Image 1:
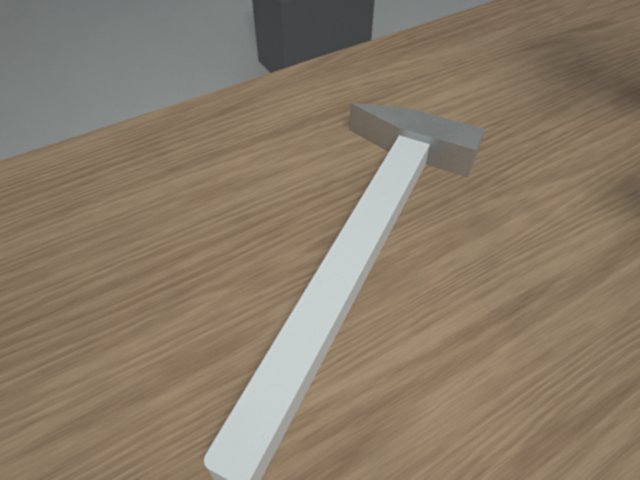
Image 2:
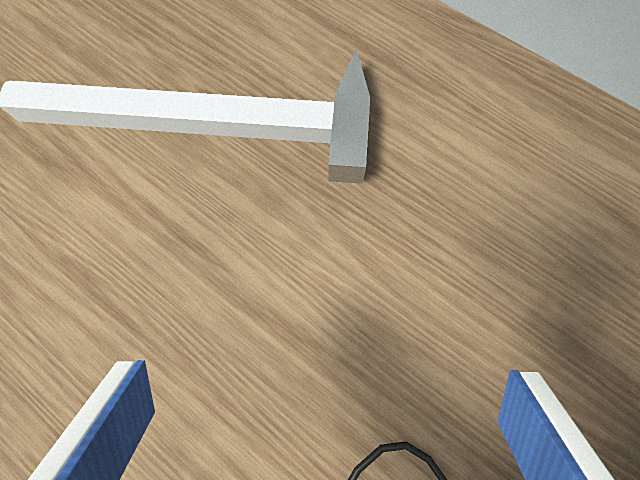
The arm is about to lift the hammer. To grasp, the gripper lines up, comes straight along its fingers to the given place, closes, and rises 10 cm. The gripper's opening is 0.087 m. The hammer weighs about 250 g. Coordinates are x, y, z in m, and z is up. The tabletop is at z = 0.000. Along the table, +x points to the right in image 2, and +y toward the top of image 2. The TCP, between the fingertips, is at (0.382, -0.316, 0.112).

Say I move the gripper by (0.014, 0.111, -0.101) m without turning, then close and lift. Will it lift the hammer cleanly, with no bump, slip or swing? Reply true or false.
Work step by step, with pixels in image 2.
Open fingertips: (273, 173) and (424, 175)
Their height above the table: 0.011 m
Way in: clear.
The fingers overlap it by 0.007 m from their tips.
Width at the pads: 0.020 m
Once gripped, the pads press on it head-on.
Weight: about 250 g
Center of mass: (323, 123)
The pads can hold that.
Answer: true

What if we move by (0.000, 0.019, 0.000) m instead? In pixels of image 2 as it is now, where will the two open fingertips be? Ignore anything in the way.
(160, 310) and (492, 318)
